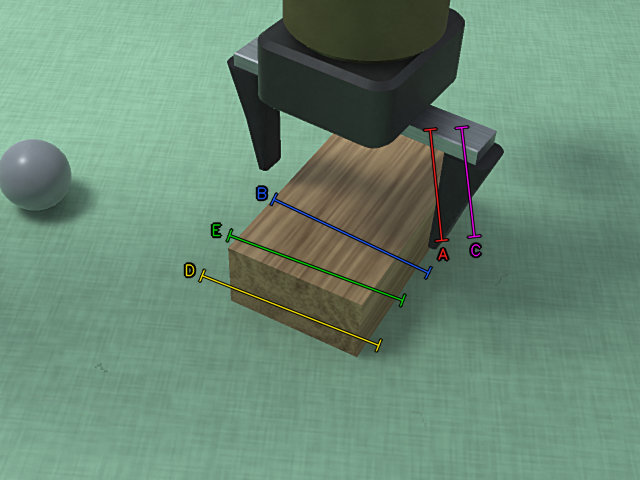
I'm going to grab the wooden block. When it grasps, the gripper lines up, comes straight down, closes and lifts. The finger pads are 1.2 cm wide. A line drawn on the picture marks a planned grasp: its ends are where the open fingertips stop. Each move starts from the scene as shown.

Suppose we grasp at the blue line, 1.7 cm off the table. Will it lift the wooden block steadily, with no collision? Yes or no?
Yes

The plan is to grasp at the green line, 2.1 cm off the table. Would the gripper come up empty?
No
